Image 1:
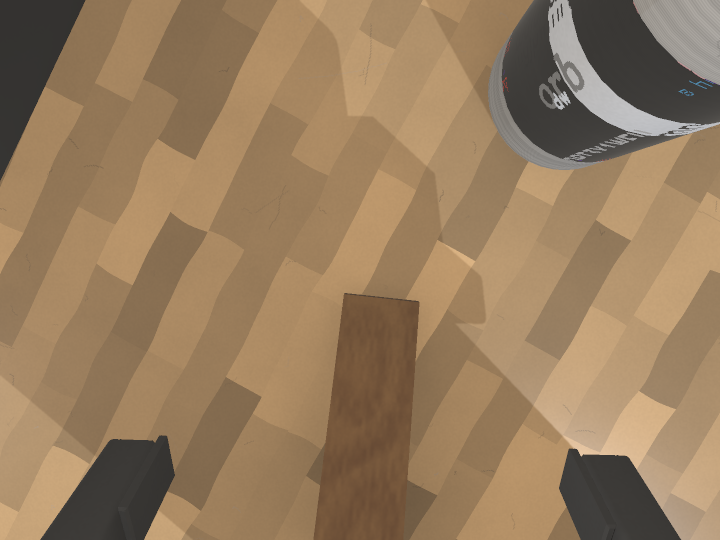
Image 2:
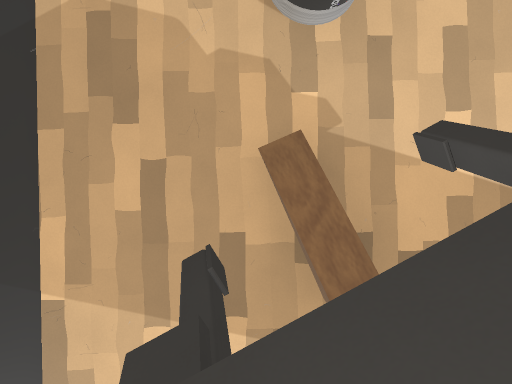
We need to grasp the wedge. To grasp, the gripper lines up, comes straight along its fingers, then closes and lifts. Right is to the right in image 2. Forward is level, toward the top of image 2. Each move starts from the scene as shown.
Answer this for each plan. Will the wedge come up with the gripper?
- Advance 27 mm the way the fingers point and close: Yes.
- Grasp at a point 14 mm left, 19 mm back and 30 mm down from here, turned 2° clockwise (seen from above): Yes.
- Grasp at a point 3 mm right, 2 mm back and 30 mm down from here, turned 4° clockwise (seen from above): Yes.
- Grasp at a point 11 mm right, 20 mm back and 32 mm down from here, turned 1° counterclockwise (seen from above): Yes.
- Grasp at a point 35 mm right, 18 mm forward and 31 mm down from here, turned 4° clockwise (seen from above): No.
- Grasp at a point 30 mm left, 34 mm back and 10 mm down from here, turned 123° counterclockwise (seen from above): No.
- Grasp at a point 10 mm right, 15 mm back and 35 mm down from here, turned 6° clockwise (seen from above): Yes.
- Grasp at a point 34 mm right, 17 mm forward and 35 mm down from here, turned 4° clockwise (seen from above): No.
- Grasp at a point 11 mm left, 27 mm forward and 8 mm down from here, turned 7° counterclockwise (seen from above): No.
